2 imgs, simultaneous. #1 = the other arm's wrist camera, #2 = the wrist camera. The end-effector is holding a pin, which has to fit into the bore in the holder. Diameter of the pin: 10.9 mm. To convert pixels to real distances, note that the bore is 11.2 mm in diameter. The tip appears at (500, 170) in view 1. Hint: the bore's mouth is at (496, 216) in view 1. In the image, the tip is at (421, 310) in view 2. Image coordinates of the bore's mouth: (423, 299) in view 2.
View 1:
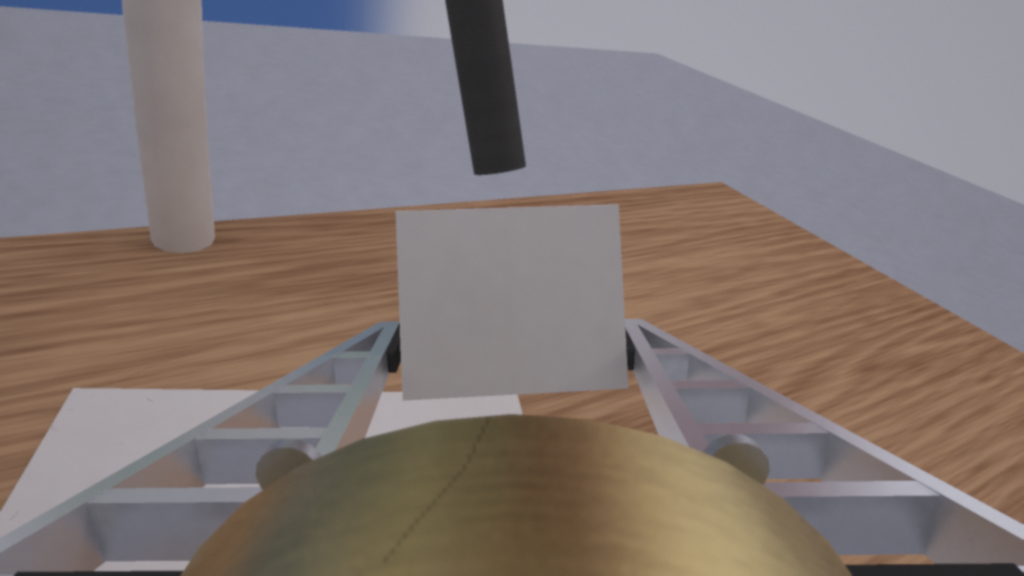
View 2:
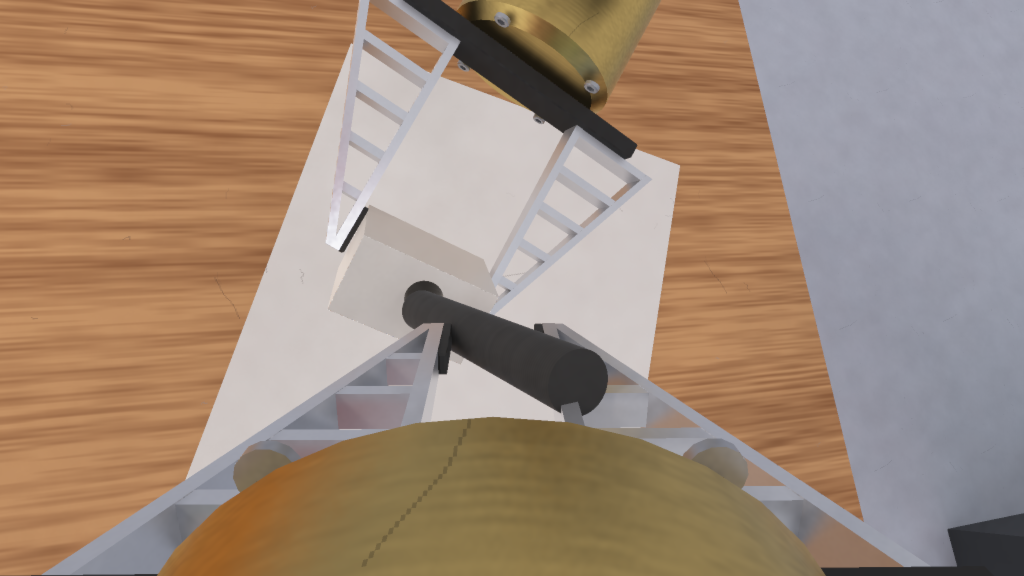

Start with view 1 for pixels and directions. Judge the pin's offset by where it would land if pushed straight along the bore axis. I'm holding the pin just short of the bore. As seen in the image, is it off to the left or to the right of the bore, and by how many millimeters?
To the right, 1.2 mm
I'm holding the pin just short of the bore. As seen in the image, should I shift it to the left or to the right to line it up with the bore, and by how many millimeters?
To the left, 1.2 mm
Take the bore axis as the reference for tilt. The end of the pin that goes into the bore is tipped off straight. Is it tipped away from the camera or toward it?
away
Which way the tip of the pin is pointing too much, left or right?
It points too much to the right.
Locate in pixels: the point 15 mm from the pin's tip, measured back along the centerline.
(488, 94)
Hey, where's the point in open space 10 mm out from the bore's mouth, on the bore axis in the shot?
(493, 168)
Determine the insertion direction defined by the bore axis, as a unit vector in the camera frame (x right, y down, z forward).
[0.04, 1.00, -0.04]
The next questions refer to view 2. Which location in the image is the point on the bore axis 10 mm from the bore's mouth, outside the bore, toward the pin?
(425, 312)
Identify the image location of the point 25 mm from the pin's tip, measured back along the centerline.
(453, 325)
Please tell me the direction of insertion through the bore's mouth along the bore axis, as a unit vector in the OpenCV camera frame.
[-0.16, -0.36, 0.92]
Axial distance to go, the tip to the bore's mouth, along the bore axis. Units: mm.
9.6 mm
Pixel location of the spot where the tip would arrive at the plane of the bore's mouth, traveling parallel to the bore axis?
(420, 297)
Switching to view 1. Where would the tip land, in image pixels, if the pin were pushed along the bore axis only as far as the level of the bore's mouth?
(502, 216)
